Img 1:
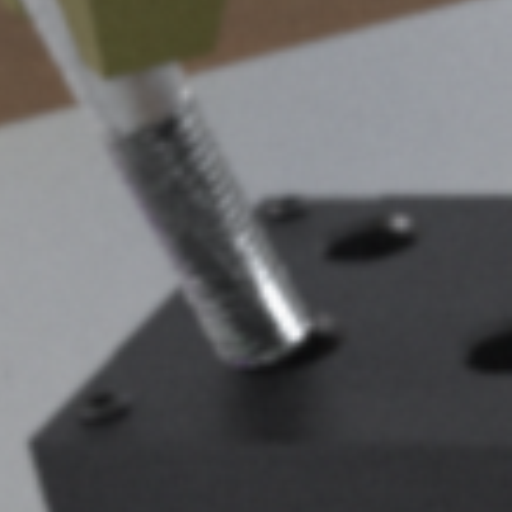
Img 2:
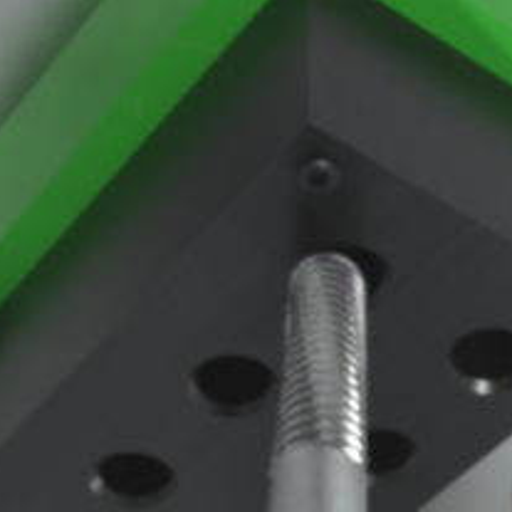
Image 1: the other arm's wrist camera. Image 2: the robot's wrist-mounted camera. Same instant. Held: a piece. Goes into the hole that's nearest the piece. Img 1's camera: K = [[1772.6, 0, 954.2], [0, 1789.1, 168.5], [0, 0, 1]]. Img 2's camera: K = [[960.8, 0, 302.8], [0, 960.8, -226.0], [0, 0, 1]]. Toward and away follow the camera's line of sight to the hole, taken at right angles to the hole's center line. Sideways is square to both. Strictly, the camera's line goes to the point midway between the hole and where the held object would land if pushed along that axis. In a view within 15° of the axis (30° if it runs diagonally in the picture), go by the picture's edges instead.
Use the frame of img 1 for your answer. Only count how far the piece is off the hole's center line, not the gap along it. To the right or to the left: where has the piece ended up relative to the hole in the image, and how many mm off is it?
To the left, 1.9 mm

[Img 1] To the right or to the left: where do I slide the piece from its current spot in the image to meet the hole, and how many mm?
To the right, 1.9 mm

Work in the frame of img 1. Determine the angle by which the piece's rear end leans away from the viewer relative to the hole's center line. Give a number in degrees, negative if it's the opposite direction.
-6

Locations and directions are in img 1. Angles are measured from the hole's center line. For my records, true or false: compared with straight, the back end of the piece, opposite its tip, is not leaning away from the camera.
True

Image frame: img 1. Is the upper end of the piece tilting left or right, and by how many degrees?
Left, 13 degrees

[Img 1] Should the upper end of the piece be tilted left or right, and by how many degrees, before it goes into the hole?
Right, 13 degrees

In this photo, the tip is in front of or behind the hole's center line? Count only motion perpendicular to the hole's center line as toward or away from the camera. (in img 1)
In front

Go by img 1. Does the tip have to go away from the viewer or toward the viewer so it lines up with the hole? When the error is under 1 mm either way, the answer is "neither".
Away
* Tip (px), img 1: (266, 338)
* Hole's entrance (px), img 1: (286, 343)
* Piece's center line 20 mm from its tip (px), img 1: (187, 192)
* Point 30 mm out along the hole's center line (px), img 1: (234, 94)
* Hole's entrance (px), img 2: (344, 281)
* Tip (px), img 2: (327, 284)
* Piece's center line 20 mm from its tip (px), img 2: (322, 404)
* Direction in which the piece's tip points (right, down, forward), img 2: [0.06, -0.15, 0.99]
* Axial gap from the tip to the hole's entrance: 2.5 mm
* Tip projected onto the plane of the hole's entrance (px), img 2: (327, 268)
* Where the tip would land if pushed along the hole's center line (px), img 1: (270, 358)
